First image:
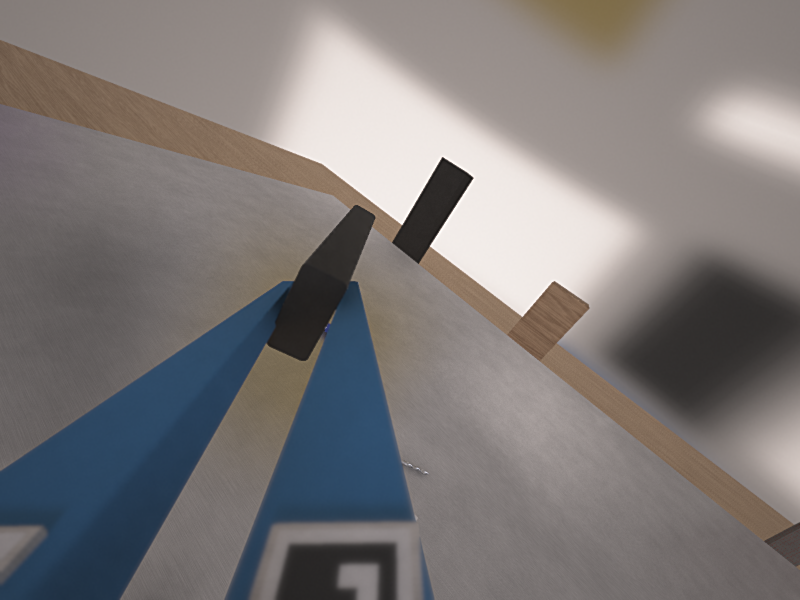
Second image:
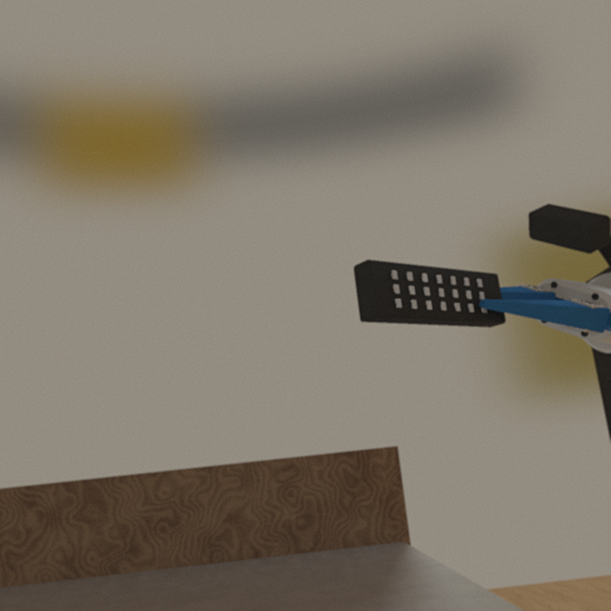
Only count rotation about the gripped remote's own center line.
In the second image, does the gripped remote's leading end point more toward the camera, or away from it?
toward
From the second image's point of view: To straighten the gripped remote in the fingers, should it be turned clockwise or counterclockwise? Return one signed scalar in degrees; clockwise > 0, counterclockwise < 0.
30
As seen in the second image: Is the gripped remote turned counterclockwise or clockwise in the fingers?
counterclockwise
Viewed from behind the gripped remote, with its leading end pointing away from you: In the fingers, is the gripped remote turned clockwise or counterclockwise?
clockwise
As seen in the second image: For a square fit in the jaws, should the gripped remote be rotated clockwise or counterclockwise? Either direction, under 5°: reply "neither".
clockwise
